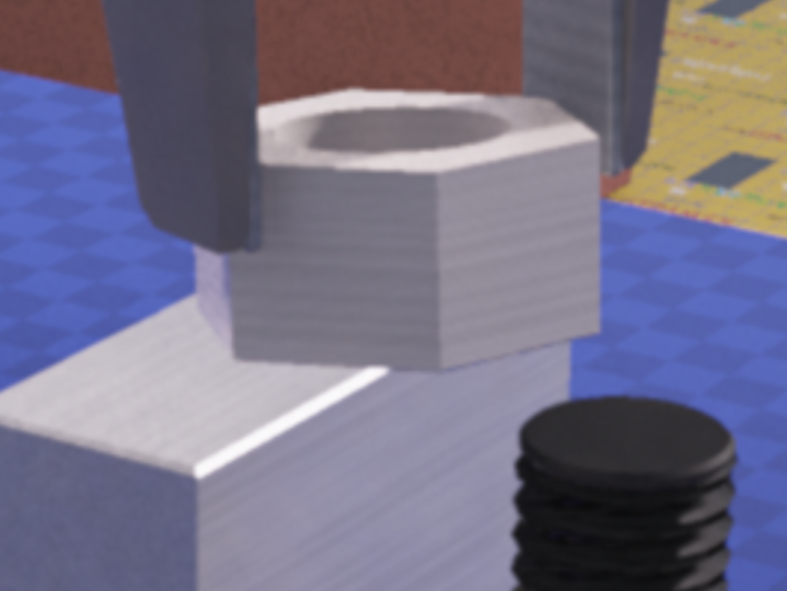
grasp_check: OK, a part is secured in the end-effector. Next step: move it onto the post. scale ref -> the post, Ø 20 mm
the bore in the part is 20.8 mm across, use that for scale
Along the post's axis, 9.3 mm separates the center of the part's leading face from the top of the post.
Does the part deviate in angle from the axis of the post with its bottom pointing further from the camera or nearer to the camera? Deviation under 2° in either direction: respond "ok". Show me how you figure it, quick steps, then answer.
Bottom at x=395, y=323
10 mm back along its center line: x=393, y=210
If it were straight, that would be at x=398, y=213
The difference has a component of 4.7 px further from the camera
At about 3.87 px/mm, that's 4.7 / 3.87 = 1.2 mm
Its upper end leans asin(1.2 / 10) = 7° that way, so its bottom points nearer to the camera
Final answer: Nearer

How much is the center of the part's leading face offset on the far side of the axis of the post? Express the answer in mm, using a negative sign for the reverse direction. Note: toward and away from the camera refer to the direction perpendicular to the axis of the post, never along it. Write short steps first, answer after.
Bottom at x=395, y=323, post at x=627, y=433
Gap along the axis ≈ 9.3 mm
Pushed straight on, it lands at x=393, y=422
Its miss has a component of 2.9 px further from the camera
Scale that way ≈ 4.26 px/mm
Offset = 2.9 / 4.26 = 0.7 mm
Final answer: 0.7

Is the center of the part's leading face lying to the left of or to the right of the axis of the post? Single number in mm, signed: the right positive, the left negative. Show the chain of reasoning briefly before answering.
Bottom at x=395, y=323, post at x=627, y=433
Gap along the axis ≈ 9.3 mm
Pushed straight on, it lands at x=393, y=422
Its miss has a component of 233.9 px to the left
Scale that way ≈ 11.36 px/mm
Offset = 233.9 / 11.36 = 20.6 mm
Final answer: -20.6

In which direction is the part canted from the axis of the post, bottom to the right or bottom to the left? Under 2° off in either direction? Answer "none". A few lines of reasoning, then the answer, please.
Bottom at x=395, y=323
10 mm back along its center line: x=393, y=210
If it were straight, that would be at x=398, y=213
The difference has a component of 5.7 px to the left
At about 11.59 px/mm, that's 5.7 / 11.59 = 0.5 mm
Its upper end leans asin(0.5 / 10) = 3° that way, so its bottom points to the right
Final answer: Right
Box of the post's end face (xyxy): [524, 395, 729, 473]
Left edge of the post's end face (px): x=524, y=429
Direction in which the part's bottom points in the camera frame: [0.03, 0.93, 0.36]
